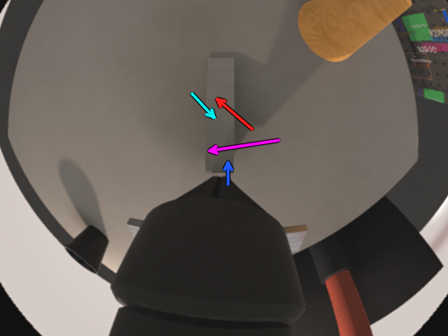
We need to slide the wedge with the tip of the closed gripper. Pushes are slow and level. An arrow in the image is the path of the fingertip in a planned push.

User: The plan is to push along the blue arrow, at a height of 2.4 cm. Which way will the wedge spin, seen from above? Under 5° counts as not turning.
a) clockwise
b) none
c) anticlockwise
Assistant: b
